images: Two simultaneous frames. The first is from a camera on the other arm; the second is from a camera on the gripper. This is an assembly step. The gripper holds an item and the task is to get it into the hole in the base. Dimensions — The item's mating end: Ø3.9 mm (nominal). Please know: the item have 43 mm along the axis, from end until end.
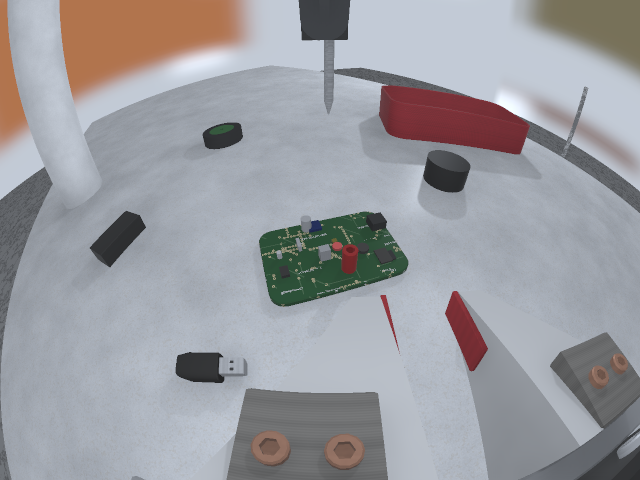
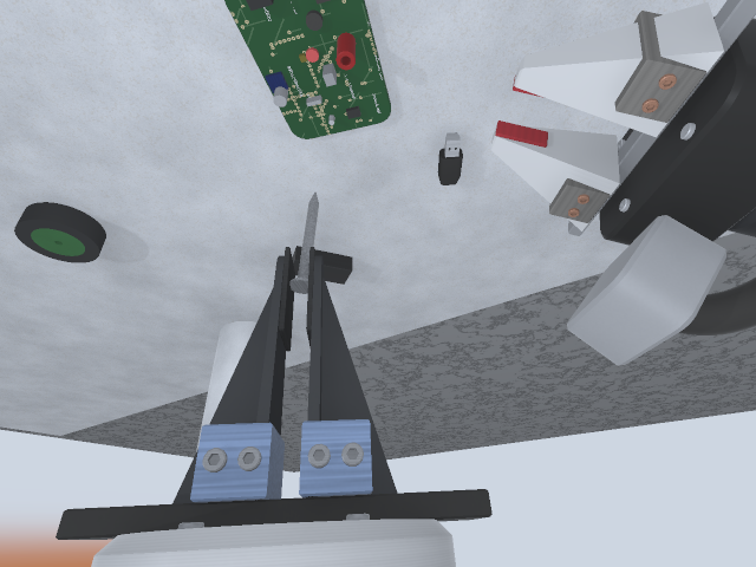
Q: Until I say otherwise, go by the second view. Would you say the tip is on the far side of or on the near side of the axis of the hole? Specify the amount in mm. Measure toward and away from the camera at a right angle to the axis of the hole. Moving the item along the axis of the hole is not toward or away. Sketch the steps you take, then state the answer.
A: The second view: tip at (315, 192), hole at (345, 61)
The first view: tip at (328, 114), hole at (350, 249)
Let g be the gap along the axis, d the offset away from the second view's camera, and s the offset to the right in the second view
s ≈ -9.3 mm
In the second view it looks 45.1 mm out along the axis: 0.51 g + 0.86 d + 0.04 s = 45.1
In the first view it looks 53.4 mm out along the axis: 0.68 g - 0.03 d - 0.73 s = 53.4
Solving: g = 69.1 mm, d = 11.9 mm
Answer: Far side, 11.9 mm
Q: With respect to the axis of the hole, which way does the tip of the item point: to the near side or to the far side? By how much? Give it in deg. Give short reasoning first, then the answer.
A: If it were straight, the item would be seen about 46° from end-on
It's seen about 46° from end-on
Its back end leans 46 - 46 = 0°
Answer: 0 degrees
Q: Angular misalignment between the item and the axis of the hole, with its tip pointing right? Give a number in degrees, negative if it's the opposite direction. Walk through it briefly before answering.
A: Tip at (315, 192)
30 mm back along its center line: (306, 255)
If it were straight, that would be at (310, 256)
The difference has a component of 3.8 px left
At about 2.94 px/mm, that's 3.8 / 2.94 = 1.3 mm
Its back end leans asin(1.3 / 30) = 2° that way, so its tip points right
Answer: 2
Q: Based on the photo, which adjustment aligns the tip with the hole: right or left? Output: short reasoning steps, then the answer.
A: Tip at (315, 192), hole at (345, 61)
Gap along the axis ≈ 68.9 mm
Pushed straight in, it lands at (324, 84)
Its miss has a component of 20.4 px left
Scale that way ≈ 2.21 px/mm
Offset = 20.4 / 2.21 = 9.2 mm
Answer: Right
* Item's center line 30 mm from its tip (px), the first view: (329, 41)
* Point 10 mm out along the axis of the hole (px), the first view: (351, 236)
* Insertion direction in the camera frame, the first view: [-0.01, 0.73, 0.68]
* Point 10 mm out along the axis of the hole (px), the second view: (345, 74)
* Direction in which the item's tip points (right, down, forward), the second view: [0.02, -0.85, 0.53]
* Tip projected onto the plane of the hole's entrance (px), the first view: (328, 236)
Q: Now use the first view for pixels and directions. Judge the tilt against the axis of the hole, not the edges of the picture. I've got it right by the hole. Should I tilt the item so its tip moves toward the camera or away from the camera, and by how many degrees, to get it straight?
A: Tip away from the camera, 2°
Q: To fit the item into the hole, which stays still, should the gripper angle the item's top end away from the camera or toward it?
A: Angle the top end 2 degrees toward the camera.
